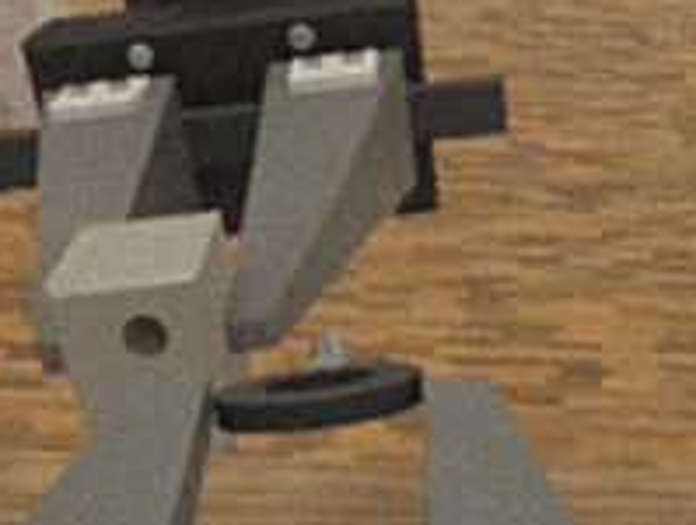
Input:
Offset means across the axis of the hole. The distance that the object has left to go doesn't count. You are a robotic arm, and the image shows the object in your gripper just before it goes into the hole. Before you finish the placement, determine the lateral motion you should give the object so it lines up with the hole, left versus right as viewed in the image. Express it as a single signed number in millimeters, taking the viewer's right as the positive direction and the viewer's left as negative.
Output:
-24 mm
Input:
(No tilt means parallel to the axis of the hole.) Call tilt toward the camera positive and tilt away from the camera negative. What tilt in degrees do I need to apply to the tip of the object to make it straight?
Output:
+16.8°
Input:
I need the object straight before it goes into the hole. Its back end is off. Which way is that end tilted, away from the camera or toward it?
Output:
Toward the camera.
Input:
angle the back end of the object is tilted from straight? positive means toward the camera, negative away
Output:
+16.8°
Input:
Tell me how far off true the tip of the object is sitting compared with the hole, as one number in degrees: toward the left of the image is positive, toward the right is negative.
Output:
-4.0°
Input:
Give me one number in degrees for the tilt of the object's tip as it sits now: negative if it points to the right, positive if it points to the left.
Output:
-4.0°
